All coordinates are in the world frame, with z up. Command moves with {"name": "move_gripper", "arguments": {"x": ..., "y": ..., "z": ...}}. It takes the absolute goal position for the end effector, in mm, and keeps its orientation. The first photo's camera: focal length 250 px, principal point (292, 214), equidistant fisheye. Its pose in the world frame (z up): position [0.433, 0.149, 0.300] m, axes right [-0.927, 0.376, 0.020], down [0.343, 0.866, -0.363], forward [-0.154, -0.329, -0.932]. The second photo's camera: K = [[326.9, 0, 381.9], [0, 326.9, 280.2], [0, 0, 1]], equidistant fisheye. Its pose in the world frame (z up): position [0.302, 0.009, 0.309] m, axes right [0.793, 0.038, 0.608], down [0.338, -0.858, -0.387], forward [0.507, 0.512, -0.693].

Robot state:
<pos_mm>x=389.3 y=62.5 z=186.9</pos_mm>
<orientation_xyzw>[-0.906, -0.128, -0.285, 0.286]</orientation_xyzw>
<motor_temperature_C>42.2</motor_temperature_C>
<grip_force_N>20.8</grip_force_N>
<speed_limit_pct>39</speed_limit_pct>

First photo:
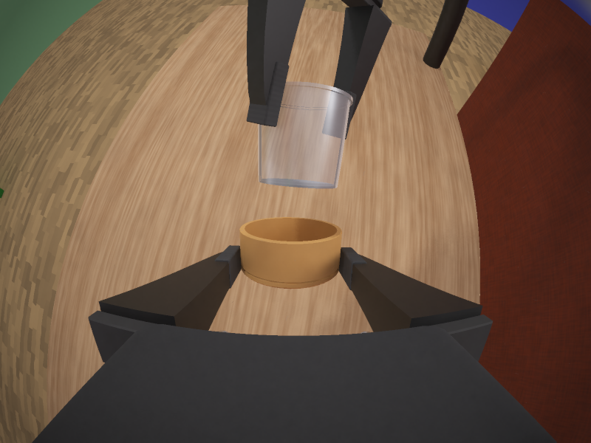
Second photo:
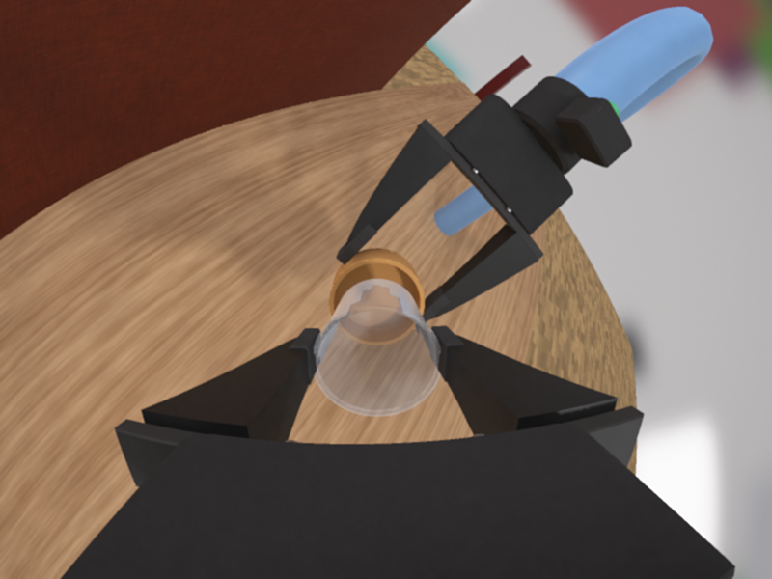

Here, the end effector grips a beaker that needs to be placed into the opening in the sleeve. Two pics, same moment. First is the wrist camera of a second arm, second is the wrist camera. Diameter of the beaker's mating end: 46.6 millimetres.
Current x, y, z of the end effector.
x=389.3 y=62.5 z=186.9

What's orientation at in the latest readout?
[-0.906, -0.128, -0.285, 0.286]

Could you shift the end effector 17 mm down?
{"name": "move_gripper", "arguments": {"x": 389.3, "y": 62.5, "z": 169.9}}
